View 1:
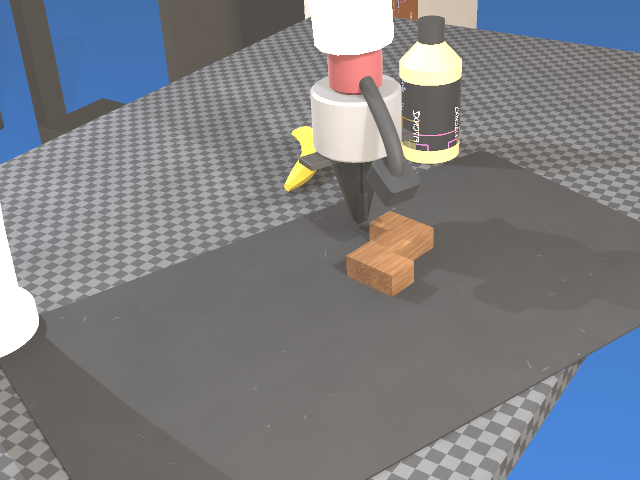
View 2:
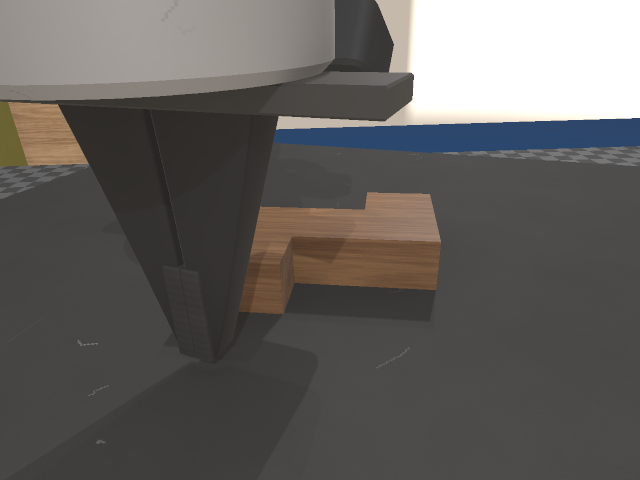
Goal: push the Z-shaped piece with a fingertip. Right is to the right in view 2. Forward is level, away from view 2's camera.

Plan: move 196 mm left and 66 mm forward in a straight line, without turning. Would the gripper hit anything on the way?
No.
